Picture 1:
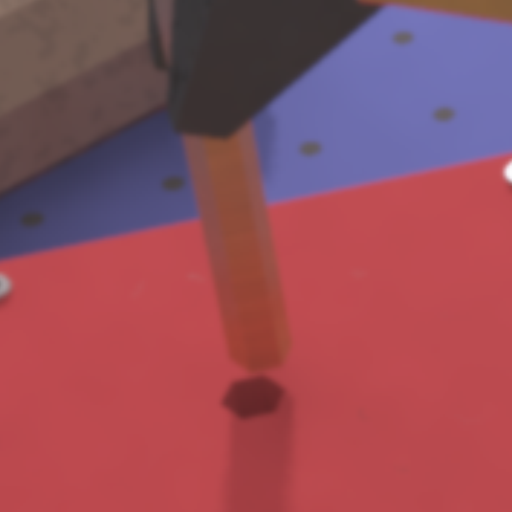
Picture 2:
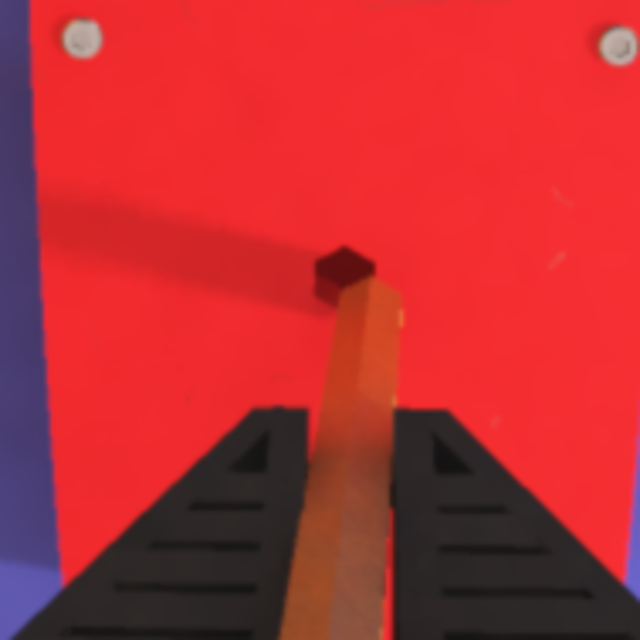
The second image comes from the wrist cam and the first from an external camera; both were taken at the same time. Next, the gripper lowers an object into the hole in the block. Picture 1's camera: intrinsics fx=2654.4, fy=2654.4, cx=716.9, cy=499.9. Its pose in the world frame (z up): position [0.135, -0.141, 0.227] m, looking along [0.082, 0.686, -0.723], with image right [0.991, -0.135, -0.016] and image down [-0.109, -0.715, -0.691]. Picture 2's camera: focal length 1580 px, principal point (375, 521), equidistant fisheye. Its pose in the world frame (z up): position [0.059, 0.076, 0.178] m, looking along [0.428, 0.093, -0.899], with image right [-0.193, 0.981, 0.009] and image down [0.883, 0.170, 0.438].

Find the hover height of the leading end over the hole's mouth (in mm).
3.5
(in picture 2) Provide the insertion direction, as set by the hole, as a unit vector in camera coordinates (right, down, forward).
[-0.01, -0.44, 0.90]
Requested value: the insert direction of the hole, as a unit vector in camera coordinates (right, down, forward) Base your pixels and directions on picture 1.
[0.02, 0.69, 0.72]
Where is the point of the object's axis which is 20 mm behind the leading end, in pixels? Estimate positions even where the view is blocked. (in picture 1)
(236, 225)
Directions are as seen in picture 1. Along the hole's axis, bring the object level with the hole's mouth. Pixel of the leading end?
(265, 376)
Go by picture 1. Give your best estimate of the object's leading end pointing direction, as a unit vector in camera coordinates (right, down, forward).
[0.01, 0.66, 0.75]
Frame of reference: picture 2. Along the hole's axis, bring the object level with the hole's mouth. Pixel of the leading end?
(370, 297)
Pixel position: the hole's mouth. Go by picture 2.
(344, 279)
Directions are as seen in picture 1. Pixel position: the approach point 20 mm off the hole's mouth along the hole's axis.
(227, 265)
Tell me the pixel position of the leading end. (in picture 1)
(261, 354)
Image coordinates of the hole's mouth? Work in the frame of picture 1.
(253, 396)
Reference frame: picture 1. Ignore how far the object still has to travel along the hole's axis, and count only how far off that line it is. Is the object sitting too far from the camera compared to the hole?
Yes
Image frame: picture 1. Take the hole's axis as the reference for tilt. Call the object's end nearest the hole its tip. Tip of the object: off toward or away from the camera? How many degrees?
Away, 2.4°
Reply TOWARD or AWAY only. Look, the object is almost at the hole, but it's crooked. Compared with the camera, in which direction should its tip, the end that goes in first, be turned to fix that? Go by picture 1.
TOWARD
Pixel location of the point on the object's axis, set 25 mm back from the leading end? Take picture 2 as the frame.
(360, 393)
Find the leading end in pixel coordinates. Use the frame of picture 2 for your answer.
(370, 308)
